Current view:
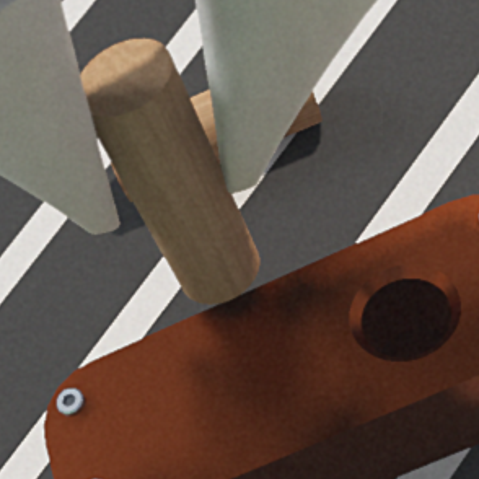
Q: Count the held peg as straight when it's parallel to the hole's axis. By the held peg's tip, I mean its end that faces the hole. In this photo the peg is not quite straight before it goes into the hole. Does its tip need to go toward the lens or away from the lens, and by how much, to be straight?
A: Away from the lens, 5.4°

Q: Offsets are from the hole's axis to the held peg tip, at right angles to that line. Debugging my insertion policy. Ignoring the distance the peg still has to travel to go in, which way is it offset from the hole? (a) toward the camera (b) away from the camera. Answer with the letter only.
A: b

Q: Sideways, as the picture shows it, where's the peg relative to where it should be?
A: Too far left

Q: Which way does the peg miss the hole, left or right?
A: left

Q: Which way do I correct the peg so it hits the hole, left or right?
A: right
